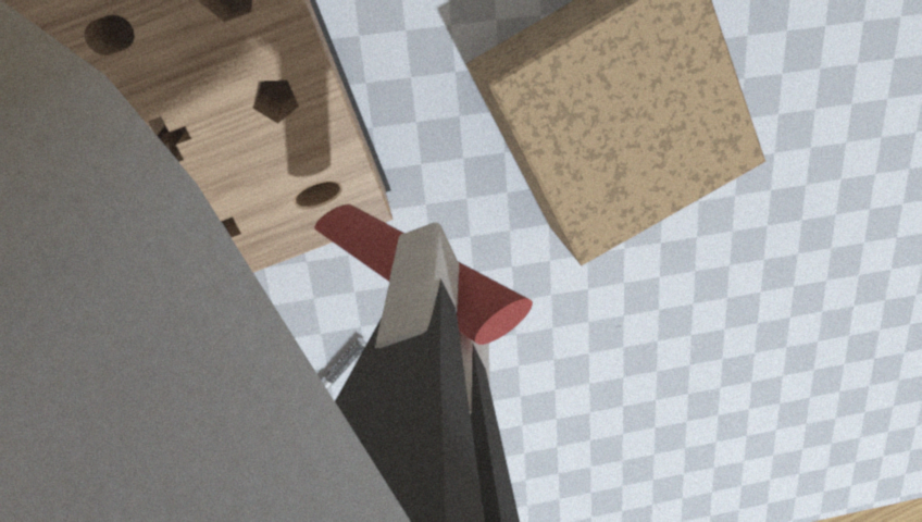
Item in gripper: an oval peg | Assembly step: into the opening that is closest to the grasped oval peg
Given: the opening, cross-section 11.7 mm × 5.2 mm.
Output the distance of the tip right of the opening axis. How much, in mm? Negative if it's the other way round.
3.6
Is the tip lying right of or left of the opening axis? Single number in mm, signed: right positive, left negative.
3.6
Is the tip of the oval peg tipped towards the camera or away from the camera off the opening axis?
away
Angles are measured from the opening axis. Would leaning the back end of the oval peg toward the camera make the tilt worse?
Yes
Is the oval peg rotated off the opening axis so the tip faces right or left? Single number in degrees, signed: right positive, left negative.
-18
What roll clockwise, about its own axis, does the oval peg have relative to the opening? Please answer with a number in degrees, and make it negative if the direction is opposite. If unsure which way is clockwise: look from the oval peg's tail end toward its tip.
-5
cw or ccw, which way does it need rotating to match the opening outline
cw
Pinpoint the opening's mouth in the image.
[317, 194]
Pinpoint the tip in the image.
[334, 217]
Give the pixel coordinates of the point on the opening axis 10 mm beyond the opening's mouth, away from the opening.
[317, 208]
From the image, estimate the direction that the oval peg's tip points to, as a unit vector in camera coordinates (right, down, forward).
[-0.47, -0.25, 0.84]
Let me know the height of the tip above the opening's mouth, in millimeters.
16.2 mm
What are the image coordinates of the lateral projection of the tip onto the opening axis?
[318, 217]
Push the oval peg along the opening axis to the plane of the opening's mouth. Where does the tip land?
[332, 195]
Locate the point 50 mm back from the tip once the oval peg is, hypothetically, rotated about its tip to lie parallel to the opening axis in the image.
[340, 320]
